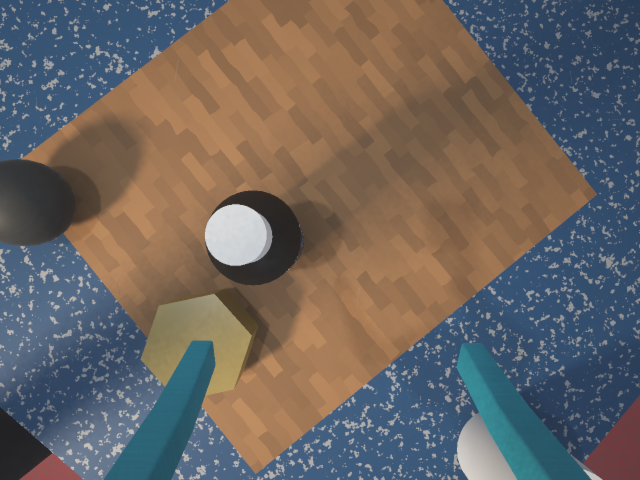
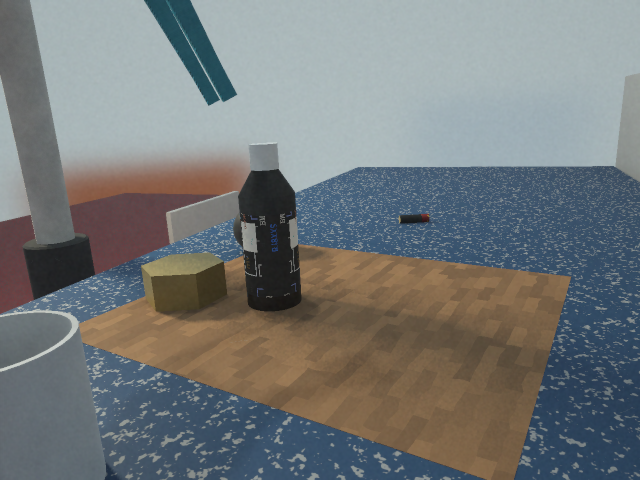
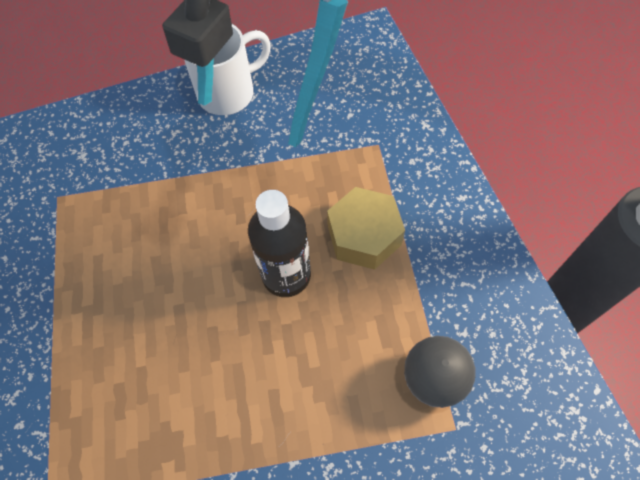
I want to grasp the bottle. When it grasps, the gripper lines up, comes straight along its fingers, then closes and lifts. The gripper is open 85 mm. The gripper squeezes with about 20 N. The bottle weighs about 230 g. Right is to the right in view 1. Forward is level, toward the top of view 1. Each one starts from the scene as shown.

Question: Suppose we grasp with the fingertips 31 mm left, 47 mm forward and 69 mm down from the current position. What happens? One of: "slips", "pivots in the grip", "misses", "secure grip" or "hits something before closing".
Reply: secure grip

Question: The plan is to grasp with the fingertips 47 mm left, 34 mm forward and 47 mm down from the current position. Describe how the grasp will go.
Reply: It's held firmly, and lifts cleanly.

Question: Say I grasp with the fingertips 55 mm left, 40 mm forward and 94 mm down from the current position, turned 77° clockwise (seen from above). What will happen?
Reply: It's held firmly, and lifts cleanly.

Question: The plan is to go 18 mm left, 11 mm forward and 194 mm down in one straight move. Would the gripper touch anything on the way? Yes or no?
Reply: Yes

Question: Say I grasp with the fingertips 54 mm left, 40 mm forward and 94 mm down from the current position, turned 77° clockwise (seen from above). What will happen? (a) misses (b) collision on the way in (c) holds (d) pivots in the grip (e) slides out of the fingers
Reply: c

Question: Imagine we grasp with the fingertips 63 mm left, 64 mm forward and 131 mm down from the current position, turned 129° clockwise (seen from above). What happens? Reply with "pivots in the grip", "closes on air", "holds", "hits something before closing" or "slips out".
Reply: slips out

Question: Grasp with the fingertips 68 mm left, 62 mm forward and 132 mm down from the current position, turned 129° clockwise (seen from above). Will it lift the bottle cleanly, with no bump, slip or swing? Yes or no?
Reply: No

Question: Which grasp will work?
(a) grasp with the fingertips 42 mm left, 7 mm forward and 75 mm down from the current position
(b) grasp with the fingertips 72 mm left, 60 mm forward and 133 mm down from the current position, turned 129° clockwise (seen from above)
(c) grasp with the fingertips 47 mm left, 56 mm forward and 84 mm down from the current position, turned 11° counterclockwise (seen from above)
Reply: (c)
